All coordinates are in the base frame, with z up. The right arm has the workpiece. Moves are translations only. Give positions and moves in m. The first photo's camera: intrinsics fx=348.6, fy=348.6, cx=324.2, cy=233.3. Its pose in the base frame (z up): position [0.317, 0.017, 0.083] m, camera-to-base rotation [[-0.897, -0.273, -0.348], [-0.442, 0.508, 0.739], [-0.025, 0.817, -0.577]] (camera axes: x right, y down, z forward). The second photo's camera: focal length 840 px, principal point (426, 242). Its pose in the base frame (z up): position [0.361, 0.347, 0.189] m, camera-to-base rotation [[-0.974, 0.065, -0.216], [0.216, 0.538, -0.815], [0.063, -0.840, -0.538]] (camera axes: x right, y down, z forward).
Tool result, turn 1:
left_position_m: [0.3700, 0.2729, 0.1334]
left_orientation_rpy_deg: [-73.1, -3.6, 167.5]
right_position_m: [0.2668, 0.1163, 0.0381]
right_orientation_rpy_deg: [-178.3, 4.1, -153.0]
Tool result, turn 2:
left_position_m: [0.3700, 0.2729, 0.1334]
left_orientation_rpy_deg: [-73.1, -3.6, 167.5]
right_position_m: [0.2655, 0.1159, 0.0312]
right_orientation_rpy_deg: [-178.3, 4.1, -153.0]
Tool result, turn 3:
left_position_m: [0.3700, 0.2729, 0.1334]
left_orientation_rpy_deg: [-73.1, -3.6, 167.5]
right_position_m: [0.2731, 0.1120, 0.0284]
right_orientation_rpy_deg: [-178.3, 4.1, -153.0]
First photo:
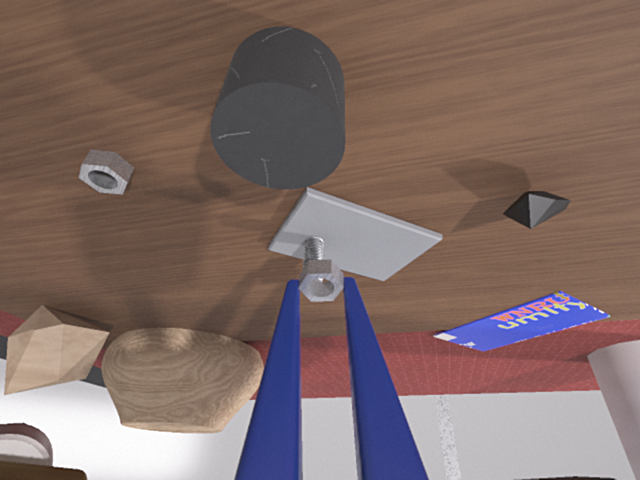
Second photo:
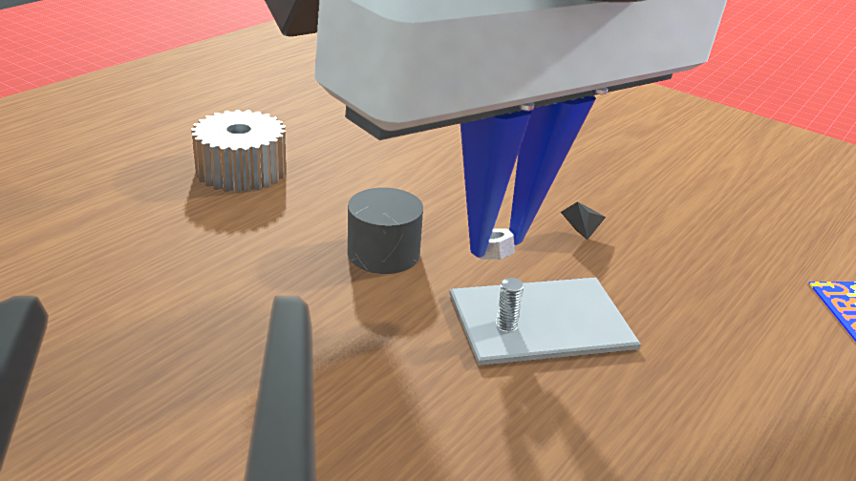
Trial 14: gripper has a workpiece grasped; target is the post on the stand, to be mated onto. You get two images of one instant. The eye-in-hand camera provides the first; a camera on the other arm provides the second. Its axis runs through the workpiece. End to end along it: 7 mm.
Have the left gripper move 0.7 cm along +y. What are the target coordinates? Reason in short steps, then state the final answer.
Now at [0.3700, 0.2729, 0.1334]
Move by [0.0000, 0.0070, 0.0000]
x: 0.3700 + 0.0000 = 0.3700
y: 0.2729 + 0.0070 = 0.2799
z: 0.1334 + 0.0000 = 0.1334
Final answer: [0.3700, 0.2799, 0.1334]

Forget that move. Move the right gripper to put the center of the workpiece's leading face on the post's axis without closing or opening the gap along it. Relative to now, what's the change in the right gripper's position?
[-0.0028, 0.0140, 0.0000]
